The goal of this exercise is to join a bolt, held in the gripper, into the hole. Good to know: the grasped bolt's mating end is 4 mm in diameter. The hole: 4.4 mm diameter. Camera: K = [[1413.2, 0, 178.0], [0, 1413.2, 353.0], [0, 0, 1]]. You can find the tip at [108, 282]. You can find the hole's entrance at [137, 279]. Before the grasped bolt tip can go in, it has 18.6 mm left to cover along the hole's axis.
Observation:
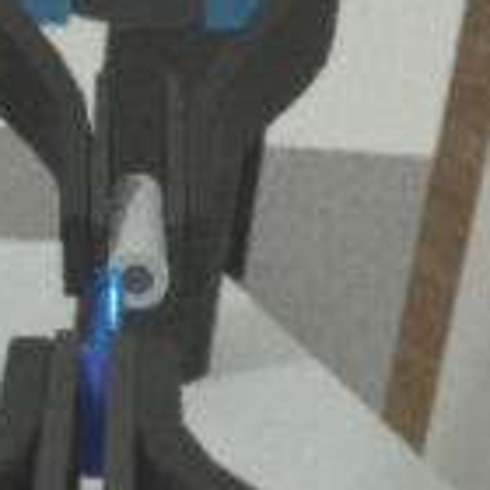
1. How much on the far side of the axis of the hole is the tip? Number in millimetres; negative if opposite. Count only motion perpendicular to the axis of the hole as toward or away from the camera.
-7
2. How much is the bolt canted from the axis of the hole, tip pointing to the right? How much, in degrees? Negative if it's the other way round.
1
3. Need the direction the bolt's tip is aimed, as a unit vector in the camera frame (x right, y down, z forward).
[-0.01, -0.41, 0.91]
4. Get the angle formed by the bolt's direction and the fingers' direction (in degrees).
1°
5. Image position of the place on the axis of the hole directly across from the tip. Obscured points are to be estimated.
[138, 337]
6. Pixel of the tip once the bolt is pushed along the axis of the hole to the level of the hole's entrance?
[110, 228]
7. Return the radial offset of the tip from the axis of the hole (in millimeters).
8 mm
